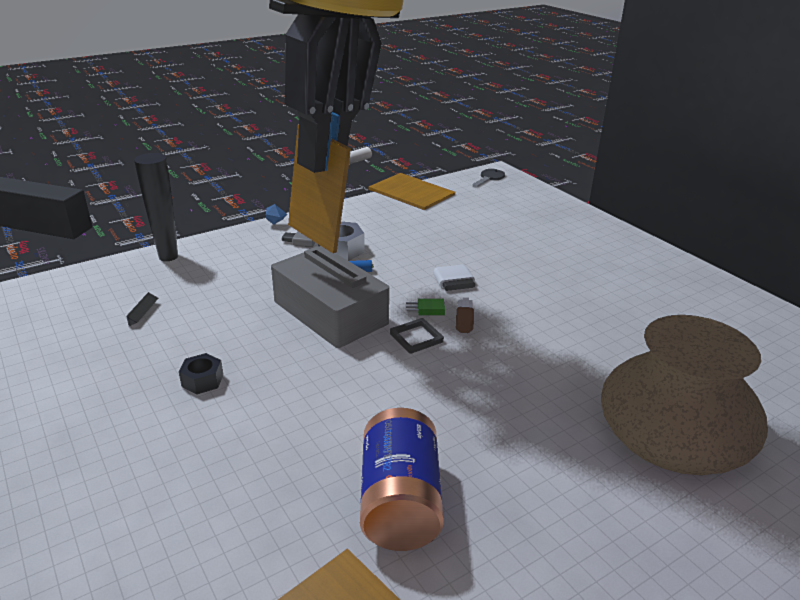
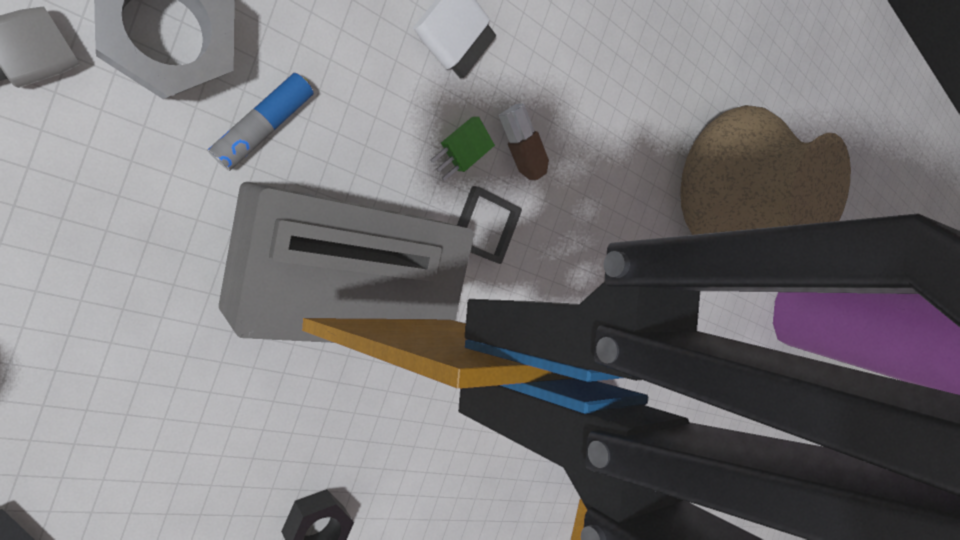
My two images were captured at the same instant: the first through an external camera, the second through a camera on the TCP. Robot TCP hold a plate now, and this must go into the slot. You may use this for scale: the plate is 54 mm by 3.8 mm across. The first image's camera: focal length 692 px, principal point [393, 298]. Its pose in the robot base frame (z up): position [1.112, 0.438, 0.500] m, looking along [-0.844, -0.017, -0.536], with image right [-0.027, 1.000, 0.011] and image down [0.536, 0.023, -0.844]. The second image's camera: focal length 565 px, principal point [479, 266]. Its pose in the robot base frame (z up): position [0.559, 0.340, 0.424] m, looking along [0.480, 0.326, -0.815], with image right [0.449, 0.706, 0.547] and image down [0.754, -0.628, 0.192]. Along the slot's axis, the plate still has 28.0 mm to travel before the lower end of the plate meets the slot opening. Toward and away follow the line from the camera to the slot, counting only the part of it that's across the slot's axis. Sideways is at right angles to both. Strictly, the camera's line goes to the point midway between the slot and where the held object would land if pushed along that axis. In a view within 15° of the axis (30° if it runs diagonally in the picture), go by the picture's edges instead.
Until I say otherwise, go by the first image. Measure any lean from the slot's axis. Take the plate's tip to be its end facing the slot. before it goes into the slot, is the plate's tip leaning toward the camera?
yes

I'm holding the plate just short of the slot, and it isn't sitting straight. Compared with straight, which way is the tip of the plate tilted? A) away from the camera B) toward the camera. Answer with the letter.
B

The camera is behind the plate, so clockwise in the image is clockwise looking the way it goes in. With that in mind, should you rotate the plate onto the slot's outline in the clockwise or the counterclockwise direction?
Rotate it in the clockwise direction.

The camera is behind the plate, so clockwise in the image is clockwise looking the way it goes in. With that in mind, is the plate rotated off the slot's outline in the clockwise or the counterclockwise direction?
It's rotated off in the counterclockwise direction.

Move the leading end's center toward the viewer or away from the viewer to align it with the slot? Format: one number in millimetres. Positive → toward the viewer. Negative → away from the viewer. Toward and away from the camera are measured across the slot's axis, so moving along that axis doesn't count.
-10

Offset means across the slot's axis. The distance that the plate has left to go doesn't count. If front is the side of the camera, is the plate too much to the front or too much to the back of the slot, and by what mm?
Too much to the front, 10 mm.

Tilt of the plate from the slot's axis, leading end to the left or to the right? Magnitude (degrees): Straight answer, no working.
left, 9°

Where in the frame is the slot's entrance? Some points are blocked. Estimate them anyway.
[334, 263]

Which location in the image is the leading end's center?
[311, 238]

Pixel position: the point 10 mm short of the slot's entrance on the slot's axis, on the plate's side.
[333, 252]

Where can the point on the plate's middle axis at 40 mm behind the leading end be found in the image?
[317, 188]

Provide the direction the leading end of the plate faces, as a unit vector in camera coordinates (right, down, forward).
[-0.16, 0.86, 0.48]

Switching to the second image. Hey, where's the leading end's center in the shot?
[382, 324]

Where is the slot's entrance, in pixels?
[364, 253]

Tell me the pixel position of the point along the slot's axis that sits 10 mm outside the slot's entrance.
[375, 258]

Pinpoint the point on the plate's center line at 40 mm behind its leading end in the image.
[452, 343]

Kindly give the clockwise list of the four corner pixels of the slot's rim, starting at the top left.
[290, 235], [430, 257], [427, 269], [288, 249]

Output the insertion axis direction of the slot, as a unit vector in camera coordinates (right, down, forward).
[-0.55, -0.19, 0.81]

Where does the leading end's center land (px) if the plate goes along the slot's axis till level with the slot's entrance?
[351, 303]

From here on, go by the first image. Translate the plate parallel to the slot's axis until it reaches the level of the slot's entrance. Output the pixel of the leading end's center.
[313, 270]

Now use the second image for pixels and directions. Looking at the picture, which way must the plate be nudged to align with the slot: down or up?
Up

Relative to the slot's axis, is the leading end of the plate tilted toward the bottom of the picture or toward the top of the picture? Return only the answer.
down
